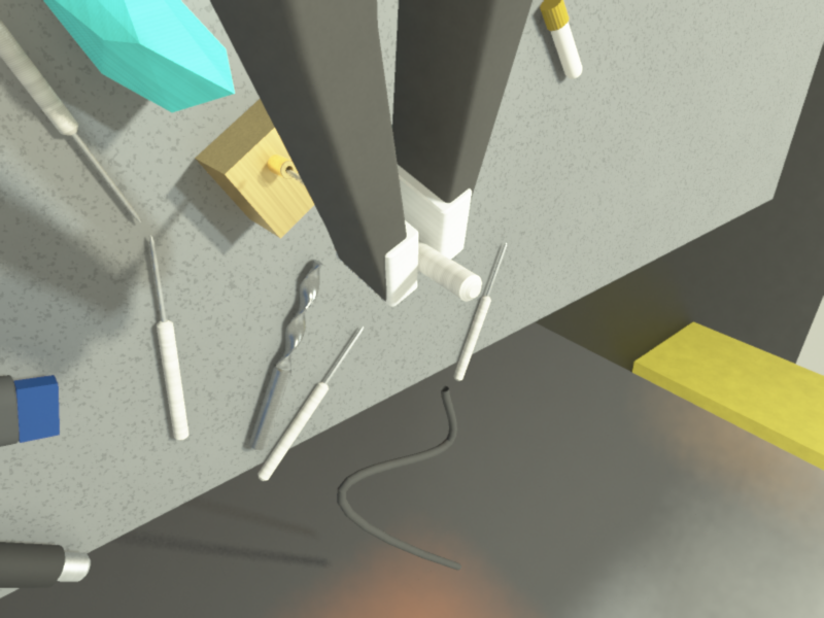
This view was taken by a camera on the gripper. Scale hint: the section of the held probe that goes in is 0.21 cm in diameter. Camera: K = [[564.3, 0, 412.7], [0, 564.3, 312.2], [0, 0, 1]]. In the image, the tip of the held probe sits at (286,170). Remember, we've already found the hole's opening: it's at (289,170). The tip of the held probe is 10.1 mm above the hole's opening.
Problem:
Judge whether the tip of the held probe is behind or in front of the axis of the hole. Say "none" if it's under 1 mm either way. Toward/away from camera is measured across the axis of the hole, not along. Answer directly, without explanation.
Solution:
In front
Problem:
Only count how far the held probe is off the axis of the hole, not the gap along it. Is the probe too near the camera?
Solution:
Yes
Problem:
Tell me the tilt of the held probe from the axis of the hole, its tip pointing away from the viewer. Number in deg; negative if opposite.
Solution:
2
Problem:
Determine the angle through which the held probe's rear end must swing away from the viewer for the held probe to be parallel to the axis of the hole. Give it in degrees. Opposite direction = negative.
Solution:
2
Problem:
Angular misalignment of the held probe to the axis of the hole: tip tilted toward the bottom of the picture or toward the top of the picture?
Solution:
Up
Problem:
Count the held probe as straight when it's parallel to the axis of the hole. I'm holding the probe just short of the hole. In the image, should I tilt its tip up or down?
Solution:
Down
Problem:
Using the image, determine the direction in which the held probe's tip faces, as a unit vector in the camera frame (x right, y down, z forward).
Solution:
[-0.58, -0.44, 0.68]
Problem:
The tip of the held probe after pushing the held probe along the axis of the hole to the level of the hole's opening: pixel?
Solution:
(273,164)
